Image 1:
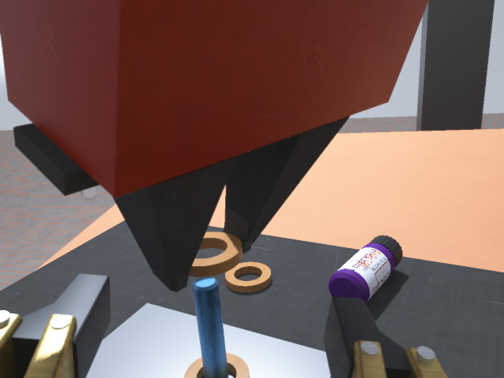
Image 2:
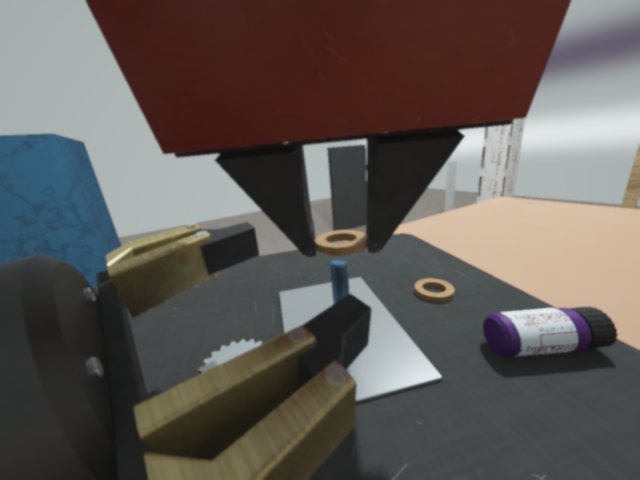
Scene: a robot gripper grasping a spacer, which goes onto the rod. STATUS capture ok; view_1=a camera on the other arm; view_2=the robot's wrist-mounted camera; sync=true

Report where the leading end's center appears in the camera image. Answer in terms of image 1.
(206, 258)

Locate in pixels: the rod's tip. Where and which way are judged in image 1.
(205, 281)

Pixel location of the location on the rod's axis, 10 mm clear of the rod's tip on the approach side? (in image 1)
(202, 259)

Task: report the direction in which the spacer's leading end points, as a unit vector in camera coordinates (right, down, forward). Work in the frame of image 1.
[0.07, 0.94, 0.34]

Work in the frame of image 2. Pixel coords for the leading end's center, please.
(341, 246)

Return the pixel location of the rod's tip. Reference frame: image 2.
(338, 261)

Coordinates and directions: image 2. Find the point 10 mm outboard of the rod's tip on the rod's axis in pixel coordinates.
(337, 245)

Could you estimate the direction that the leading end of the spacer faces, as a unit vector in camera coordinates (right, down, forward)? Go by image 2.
[0.09, 0.94, 0.32]

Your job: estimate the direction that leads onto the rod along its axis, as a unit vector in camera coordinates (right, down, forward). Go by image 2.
[0.09, 0.94, 0.32]

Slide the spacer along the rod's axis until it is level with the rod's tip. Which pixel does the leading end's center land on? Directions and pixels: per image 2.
(342, 261)

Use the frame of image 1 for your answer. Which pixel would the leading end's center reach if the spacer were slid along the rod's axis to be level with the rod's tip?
(208, 278)

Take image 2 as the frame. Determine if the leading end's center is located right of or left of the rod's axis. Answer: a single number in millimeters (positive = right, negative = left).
2.2

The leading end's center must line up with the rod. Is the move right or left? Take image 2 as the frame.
left
